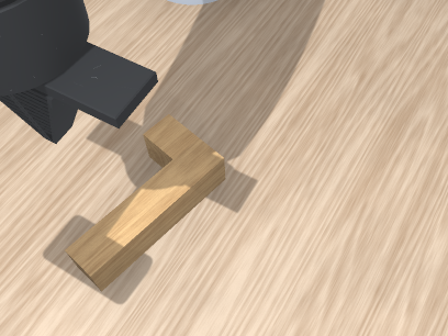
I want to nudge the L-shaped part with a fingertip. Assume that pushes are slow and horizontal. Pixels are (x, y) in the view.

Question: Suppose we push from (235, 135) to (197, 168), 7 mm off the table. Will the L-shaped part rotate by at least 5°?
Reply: No
